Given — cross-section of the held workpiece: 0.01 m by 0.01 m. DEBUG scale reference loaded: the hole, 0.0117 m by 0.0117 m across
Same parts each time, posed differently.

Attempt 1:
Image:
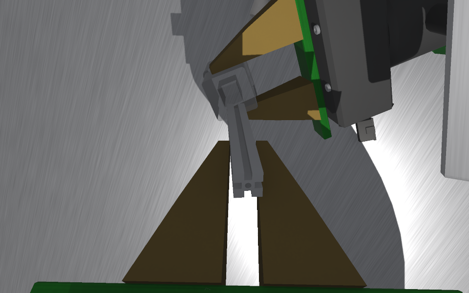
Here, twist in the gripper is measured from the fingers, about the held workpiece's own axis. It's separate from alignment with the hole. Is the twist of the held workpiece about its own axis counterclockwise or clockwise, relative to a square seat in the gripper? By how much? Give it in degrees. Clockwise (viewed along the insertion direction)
0°
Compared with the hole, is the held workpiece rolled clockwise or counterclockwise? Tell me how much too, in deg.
20° clockwise
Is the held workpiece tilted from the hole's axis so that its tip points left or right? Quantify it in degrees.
3° left
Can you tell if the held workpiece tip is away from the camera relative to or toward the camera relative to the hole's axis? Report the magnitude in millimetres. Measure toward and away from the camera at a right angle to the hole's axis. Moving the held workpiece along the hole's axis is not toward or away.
7.2 mm away
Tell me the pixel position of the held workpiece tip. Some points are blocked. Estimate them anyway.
x=235, y=111
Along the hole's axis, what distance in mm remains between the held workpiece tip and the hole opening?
7.8 mm

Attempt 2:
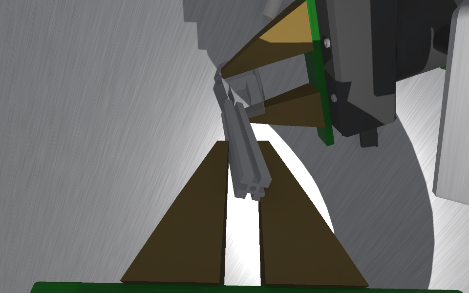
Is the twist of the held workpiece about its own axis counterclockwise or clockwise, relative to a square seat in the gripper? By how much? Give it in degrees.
18° clockwise
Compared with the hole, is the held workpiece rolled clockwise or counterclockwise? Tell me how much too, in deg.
35° clockwise
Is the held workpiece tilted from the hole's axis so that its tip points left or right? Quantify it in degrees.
8° left
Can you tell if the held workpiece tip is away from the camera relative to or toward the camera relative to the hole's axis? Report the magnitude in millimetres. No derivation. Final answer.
0.4 mm away
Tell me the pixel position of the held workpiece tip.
x=231, y=108
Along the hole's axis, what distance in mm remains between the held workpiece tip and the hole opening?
12.7 mm

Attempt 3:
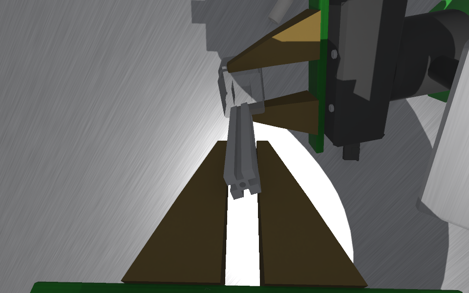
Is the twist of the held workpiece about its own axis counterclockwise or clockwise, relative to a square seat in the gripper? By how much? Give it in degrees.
19° counterclockwise
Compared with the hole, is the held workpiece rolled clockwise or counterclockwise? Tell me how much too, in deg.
11° counterclockwise
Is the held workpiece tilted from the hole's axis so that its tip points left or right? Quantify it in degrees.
1° left
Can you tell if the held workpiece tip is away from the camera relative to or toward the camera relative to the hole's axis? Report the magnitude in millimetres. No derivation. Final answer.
4.1 mm away
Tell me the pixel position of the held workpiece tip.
x=241, y=112
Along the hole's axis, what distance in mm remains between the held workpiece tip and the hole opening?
15.2 mm

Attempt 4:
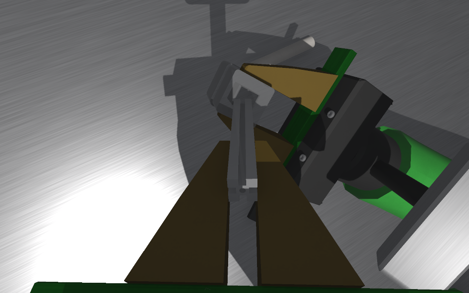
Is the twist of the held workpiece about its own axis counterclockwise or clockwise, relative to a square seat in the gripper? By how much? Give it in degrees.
2° counterclockwise
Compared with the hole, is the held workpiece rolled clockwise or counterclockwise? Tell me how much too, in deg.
32° counterclockwise
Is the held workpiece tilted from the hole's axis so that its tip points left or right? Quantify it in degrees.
12° right
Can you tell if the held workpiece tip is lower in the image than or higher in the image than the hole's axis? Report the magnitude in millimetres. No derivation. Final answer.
3.5 mm lower
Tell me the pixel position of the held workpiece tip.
x=242, y=107
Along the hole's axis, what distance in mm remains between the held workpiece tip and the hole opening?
2.0 mm

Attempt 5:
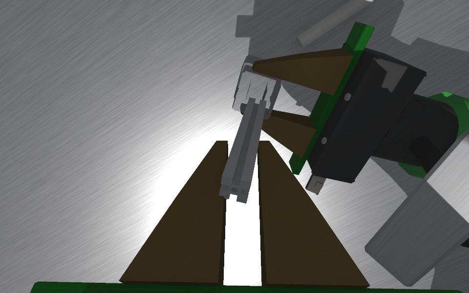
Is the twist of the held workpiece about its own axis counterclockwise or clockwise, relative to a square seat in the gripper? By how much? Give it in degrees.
9° clockwise
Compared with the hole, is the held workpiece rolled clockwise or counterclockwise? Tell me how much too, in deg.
6° counterclockwise
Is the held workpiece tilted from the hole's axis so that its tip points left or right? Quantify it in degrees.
3° right
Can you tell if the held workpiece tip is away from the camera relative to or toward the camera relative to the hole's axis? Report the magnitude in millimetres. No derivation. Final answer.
2.4 mm toward
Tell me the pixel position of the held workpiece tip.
x=256, y=107
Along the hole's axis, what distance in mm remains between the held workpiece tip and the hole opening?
23.7 mm

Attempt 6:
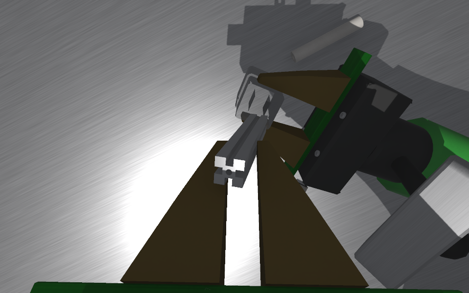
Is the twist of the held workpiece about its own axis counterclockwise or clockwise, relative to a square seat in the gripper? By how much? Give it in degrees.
5° clockwise
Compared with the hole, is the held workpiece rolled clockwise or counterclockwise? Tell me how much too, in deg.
19° counterclockwise
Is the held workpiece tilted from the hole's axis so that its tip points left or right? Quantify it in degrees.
8° right
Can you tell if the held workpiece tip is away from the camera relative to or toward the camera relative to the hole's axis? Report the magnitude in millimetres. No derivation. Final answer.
1.3 mm toward
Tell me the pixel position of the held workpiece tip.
x=258, y=122
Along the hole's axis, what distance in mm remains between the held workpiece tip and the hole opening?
29.4 mm

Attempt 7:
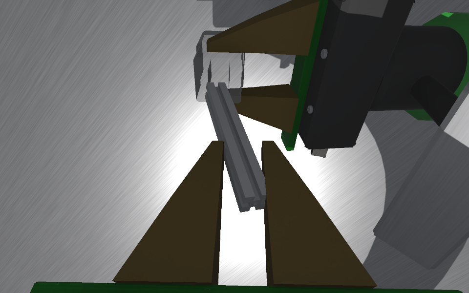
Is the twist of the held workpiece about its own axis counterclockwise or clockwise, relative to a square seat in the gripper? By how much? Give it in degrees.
12° clockwise
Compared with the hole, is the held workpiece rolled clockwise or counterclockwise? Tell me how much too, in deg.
7° clockwise
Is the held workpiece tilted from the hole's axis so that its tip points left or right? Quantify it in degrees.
18° left
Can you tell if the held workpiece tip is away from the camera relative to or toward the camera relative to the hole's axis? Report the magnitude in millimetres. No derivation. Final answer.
2.0 mm away
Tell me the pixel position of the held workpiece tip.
x=214, y=90
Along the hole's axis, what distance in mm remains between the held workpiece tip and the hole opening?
7.5 mm

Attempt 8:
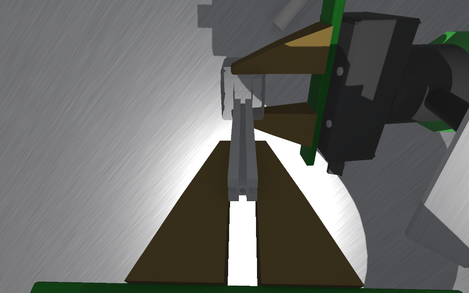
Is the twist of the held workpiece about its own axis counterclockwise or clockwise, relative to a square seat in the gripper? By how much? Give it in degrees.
0°
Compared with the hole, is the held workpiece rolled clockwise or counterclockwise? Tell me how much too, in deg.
0°
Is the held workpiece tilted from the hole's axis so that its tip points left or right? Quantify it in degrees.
0°
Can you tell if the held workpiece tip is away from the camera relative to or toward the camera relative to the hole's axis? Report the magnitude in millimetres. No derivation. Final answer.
0.0 mm
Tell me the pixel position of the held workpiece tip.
x=242, y=107
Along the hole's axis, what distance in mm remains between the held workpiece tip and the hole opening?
10.4 mm
